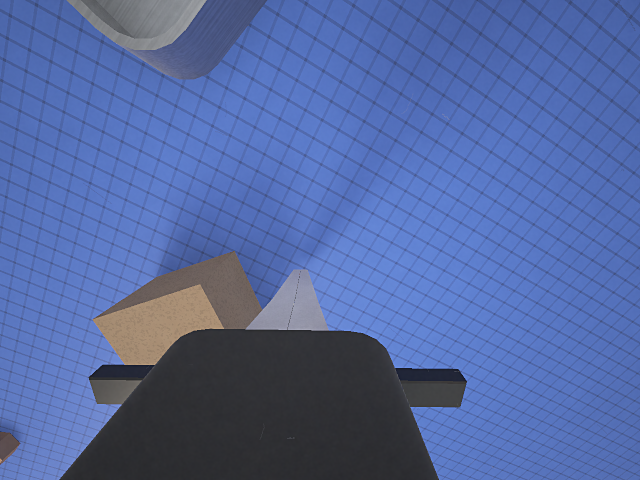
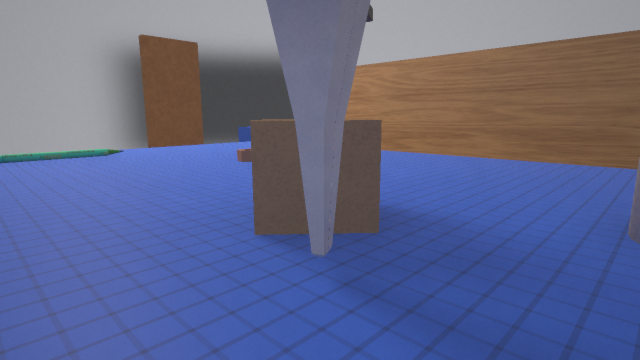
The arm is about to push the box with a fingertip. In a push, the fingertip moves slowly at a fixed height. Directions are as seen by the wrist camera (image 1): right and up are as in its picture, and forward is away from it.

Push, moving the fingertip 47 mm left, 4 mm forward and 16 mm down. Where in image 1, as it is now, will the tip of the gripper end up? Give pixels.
(237, 292)

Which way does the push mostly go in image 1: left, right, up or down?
left

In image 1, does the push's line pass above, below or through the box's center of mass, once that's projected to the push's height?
Through it

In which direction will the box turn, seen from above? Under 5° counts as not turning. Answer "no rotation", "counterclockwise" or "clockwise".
no rotation
